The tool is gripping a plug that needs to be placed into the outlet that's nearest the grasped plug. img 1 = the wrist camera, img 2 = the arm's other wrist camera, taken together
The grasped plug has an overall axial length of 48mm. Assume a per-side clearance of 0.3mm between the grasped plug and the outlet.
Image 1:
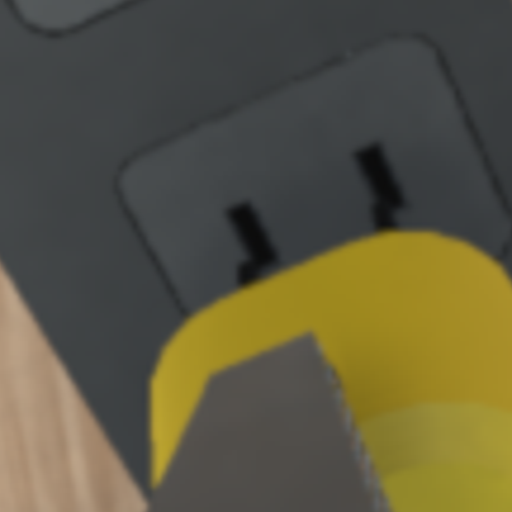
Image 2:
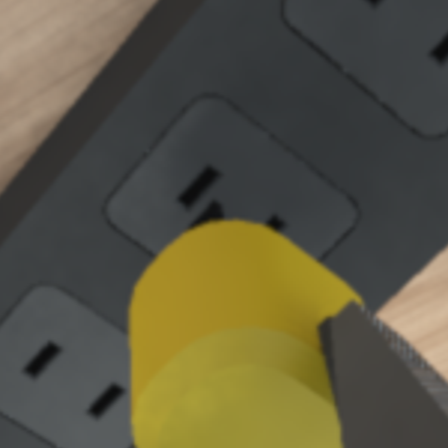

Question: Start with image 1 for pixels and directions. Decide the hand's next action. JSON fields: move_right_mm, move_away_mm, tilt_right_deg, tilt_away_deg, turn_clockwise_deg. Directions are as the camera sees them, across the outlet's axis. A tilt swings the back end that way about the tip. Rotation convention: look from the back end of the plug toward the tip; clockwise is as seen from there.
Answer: {"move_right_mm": 0.1, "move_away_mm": -0.2, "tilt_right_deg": 0, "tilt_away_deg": 0, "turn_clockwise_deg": 0}
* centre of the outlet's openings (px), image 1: (317, 210)
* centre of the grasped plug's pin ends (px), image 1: (324, 258)
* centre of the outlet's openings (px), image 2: (231, 213)
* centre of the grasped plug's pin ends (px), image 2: (237, 242)
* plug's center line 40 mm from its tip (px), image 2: (264, 410)
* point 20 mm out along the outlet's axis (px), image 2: (242, 282)
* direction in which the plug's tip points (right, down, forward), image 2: [0.00, -0.59, 0.81]
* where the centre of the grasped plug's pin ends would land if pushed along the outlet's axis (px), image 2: (232, 213)
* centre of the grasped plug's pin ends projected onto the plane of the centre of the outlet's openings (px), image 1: (316, 211)
